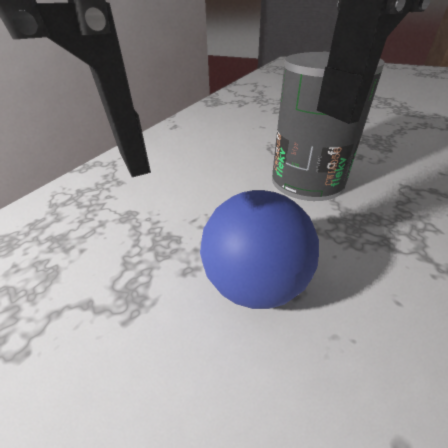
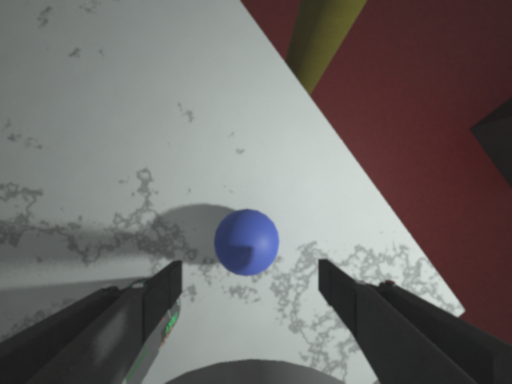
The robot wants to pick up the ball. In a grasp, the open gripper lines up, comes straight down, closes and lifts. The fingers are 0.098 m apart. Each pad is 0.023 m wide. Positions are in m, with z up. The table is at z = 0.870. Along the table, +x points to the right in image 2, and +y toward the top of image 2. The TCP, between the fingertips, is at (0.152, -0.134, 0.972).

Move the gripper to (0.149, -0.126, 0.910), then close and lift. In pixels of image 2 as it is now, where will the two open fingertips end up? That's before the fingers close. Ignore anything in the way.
(200, 242) and (294, 241)

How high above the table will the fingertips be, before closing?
0.040 m

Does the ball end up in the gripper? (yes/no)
yes

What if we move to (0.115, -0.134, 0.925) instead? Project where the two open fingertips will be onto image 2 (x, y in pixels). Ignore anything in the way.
(160, 255) and (263, 254)

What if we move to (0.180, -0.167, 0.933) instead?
(228, 293) and (333, 291)

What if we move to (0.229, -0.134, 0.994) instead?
(297, 290) and (452, 287)

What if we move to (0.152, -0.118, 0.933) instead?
(197, 240) and (303, 239)
